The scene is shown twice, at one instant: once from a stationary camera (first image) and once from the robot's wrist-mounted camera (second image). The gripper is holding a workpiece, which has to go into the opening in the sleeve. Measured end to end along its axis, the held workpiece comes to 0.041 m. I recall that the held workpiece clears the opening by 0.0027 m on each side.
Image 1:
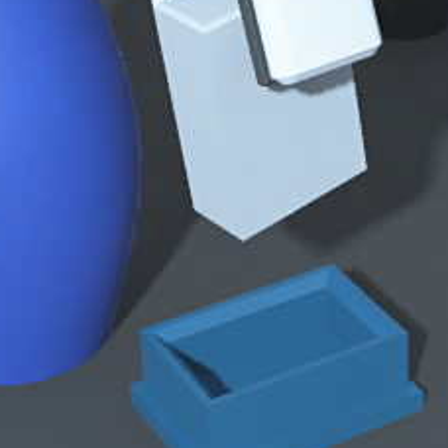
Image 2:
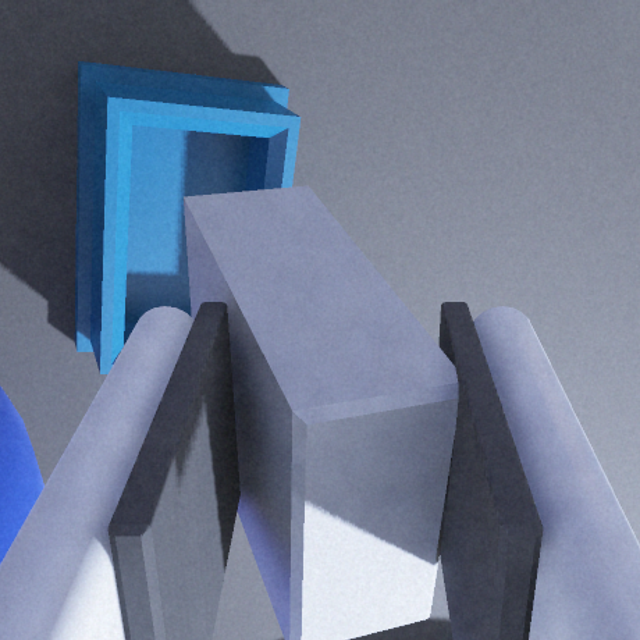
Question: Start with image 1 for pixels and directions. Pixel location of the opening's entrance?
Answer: (273, 331)

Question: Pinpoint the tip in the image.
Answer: (281, 192)

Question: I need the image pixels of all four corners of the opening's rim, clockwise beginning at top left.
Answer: (166, 333), (325, 278), (379, 329), (216, 389)

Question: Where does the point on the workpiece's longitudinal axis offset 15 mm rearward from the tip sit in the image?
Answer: (269, 119)

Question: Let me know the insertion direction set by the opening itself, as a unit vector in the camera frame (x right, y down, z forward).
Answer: [0.00, 0.89, 0.46]

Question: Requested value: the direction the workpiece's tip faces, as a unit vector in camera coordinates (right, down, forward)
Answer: [0.11, 0.85, 0.51]

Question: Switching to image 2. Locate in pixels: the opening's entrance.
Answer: (197, 249)

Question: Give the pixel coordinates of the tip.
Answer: (247, 297)

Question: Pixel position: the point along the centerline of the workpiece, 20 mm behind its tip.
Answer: (298, 391)

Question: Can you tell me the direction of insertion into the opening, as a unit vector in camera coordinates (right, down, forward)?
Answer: [-0.36, -0.47, 0.81]

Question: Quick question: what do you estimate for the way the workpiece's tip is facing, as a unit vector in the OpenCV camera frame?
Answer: [-0.34, -0.57, 0.75]

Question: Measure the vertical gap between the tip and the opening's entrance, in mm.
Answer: 27.5

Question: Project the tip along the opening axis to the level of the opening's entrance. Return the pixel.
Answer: (197, 229)

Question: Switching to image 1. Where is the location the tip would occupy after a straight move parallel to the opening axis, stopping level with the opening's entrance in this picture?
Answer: (287, 325)

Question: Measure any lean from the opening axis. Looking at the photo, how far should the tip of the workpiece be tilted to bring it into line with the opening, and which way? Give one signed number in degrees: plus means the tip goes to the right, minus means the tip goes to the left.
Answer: -6°

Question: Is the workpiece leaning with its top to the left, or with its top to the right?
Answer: Top to the left

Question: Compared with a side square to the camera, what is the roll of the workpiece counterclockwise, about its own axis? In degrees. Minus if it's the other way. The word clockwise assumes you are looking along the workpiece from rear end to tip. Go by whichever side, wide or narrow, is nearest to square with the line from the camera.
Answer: 33

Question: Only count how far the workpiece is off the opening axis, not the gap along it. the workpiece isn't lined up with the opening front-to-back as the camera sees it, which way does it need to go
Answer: forward, toward the camera

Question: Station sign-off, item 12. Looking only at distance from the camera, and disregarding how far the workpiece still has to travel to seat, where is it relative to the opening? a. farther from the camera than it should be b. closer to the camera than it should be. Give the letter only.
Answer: a

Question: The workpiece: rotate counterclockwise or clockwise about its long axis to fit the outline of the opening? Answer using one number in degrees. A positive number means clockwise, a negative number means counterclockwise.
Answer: 9

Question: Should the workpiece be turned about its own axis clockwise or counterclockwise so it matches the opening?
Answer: clockwise

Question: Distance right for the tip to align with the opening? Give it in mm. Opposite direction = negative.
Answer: -2.5

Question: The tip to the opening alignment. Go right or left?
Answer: left

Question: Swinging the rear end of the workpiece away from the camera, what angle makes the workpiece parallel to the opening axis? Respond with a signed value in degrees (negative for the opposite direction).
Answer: 3

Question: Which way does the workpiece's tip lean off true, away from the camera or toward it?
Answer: Away

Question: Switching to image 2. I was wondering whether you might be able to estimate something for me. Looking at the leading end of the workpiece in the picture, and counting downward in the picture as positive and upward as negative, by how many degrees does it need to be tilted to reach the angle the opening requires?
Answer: +7°

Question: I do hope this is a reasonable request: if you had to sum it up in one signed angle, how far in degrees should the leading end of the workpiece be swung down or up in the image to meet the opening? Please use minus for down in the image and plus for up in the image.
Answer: -7°
